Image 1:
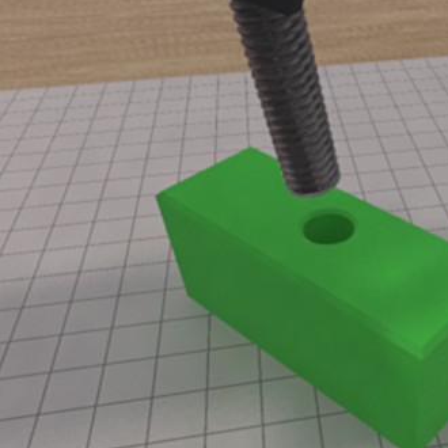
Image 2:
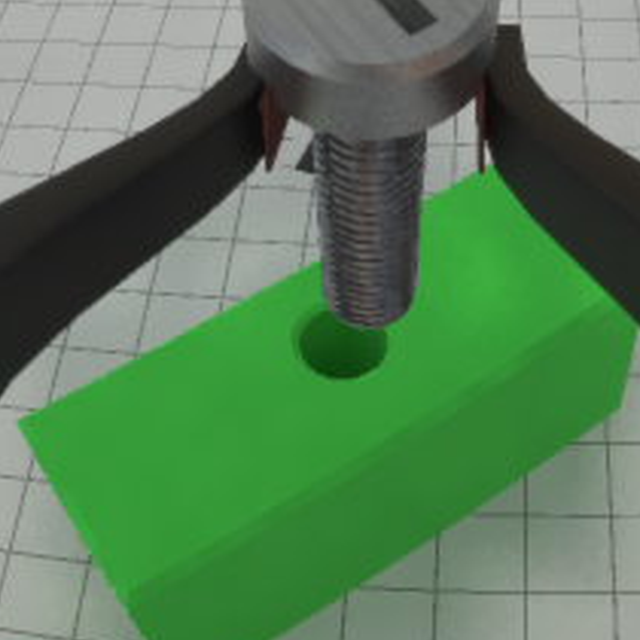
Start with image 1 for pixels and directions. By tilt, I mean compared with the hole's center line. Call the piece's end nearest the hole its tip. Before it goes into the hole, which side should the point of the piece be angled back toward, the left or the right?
It should be angled back toward the left.
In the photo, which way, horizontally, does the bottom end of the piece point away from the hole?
Right
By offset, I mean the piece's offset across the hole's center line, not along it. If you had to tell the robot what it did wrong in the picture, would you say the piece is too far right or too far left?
I'd say it's too far left.
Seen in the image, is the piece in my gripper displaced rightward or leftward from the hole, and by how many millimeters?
Leftward, 3.1 mm
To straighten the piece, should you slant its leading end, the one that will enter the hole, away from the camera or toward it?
toward
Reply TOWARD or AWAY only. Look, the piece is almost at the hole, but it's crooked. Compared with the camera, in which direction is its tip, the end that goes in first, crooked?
AWAY
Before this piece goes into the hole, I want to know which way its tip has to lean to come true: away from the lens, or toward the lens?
Toward the lens
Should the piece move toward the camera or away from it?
away
